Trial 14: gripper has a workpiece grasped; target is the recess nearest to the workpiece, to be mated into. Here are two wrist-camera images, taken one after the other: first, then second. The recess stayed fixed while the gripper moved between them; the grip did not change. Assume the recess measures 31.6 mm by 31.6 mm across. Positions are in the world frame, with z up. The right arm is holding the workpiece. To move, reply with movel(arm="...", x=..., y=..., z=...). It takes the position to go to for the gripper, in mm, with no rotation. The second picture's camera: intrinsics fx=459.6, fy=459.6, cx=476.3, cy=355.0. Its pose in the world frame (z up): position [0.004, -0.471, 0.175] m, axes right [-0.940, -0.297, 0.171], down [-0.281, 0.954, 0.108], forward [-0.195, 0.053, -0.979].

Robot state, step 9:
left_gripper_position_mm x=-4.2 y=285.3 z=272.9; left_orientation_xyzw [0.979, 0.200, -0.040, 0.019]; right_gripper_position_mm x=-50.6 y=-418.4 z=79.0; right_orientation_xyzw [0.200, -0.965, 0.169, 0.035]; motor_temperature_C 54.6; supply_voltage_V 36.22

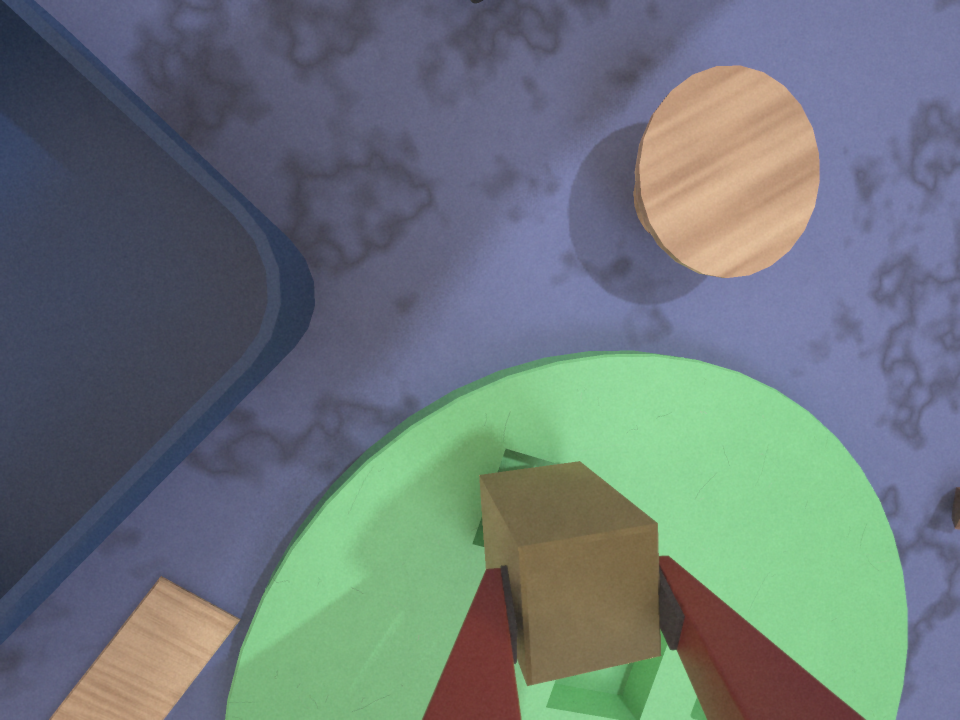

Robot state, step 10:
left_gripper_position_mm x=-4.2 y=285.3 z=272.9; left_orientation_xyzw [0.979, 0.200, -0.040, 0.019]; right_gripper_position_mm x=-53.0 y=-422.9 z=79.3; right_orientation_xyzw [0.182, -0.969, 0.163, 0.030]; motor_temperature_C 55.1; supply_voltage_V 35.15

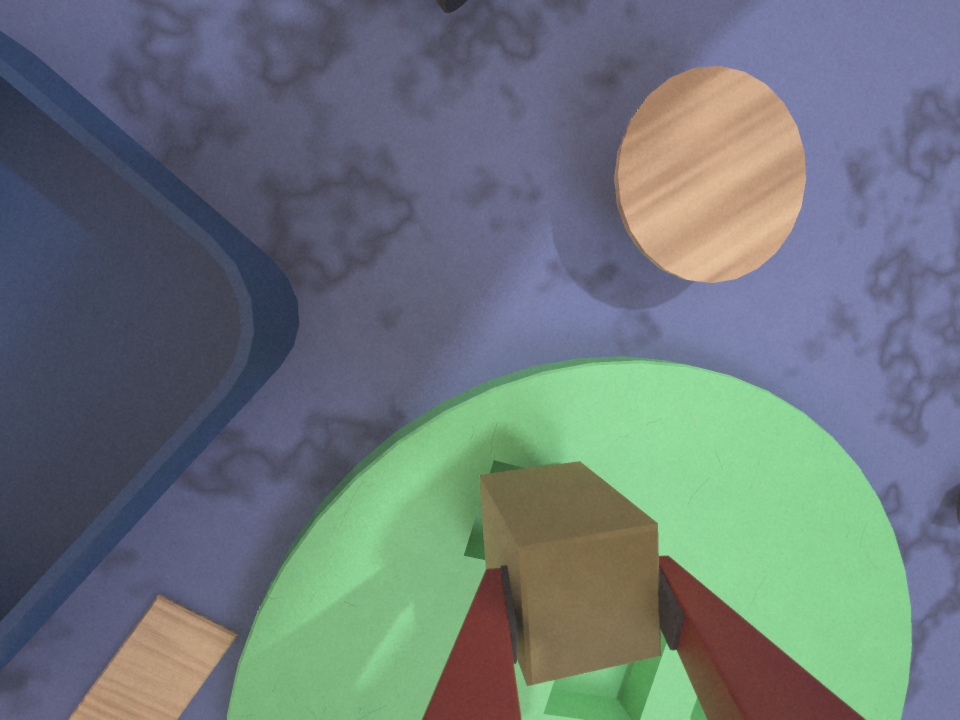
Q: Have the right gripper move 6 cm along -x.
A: movel(arm="right", x=-113.0, y=-422.9, z=79.3)
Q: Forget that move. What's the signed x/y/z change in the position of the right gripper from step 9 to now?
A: x=-2.4 y=-4.5 z=0.3
